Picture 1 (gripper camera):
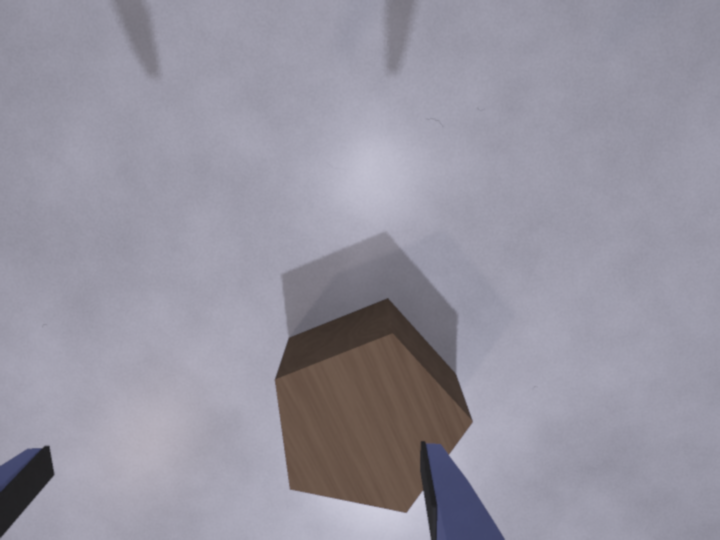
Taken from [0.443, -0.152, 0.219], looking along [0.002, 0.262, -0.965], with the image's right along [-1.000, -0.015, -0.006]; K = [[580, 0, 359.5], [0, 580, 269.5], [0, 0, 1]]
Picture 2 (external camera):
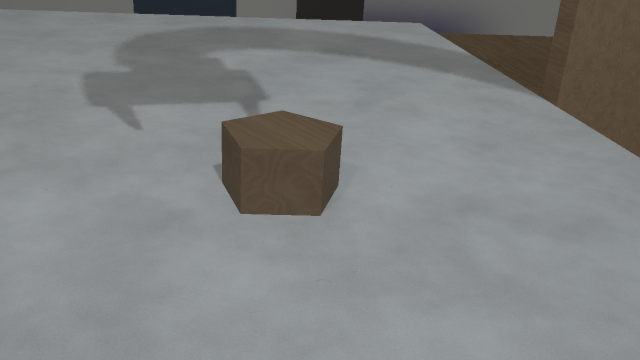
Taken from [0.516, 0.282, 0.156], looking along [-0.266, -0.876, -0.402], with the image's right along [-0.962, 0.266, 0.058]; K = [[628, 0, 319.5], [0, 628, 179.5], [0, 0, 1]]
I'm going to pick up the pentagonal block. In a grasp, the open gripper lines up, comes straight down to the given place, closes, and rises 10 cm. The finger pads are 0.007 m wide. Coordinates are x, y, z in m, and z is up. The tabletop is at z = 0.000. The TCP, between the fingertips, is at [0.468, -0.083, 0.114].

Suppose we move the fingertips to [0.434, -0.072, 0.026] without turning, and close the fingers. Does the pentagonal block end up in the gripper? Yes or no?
No
